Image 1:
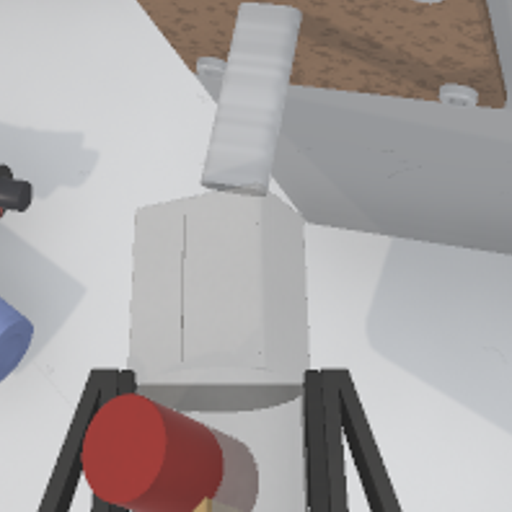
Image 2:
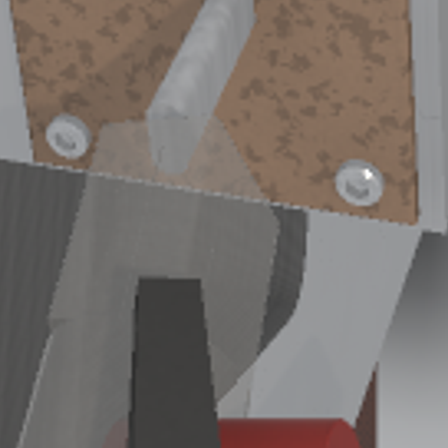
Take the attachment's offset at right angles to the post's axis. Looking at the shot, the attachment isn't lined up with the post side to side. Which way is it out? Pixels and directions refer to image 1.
Left
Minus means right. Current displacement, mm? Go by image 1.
1 mm
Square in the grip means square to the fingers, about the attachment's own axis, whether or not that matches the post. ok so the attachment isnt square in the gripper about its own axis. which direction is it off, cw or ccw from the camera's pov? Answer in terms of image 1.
ccw
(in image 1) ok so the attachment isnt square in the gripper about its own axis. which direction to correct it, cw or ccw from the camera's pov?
cw
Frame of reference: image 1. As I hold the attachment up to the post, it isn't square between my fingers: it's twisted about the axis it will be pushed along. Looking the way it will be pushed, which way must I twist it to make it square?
Clockwise
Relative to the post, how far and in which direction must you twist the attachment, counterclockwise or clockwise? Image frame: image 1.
Twist it 14° clockwise.
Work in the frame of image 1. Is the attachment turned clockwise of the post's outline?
No.
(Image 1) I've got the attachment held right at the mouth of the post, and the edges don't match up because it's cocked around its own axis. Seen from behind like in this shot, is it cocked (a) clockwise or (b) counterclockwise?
b
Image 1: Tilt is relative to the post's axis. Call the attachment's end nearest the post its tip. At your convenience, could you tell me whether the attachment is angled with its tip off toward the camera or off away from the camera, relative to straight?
Away
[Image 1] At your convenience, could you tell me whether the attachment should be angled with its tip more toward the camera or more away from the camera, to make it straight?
Toward
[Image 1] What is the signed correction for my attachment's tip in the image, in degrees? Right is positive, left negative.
12°
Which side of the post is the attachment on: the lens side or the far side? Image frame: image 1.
the lens side
